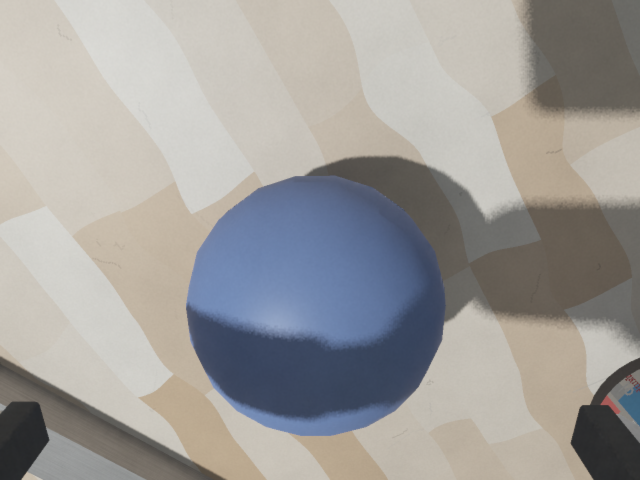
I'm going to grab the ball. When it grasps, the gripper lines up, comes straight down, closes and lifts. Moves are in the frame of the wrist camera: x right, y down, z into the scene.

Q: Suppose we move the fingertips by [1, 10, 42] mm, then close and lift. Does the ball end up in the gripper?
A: No.

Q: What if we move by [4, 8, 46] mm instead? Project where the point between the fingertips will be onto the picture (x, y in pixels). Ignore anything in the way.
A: [327, 385]

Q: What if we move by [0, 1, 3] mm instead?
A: [309, 420]

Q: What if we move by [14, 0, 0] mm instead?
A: [387, 422]

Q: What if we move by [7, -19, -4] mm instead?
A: [352, 316]

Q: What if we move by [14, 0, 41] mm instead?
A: [366, 360]
